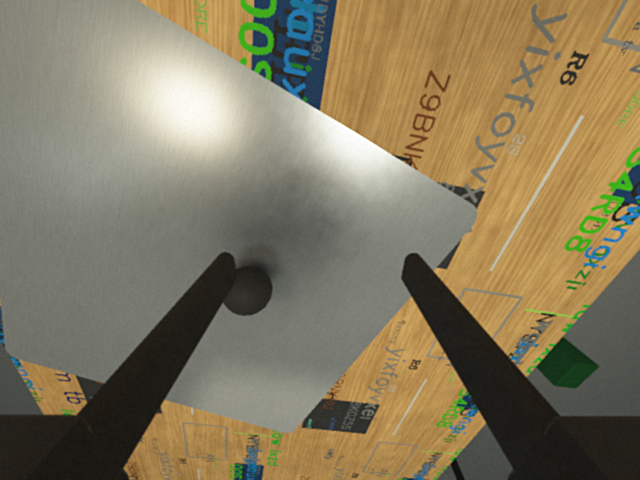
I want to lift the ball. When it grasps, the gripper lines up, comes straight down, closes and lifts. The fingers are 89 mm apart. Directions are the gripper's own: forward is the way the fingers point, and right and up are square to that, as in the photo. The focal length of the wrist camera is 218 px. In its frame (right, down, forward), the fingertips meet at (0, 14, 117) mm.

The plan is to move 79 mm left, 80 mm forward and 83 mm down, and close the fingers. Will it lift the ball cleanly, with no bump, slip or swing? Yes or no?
Yes

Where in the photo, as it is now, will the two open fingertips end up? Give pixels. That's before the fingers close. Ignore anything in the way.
(199, 295) and (286, 295)

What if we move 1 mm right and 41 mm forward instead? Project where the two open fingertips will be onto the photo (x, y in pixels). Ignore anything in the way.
(259, 236) and (384, 236)

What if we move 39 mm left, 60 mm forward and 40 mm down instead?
(223, 269) and (326, 270)

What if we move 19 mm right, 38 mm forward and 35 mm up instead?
(279, 187) and (420, 188)
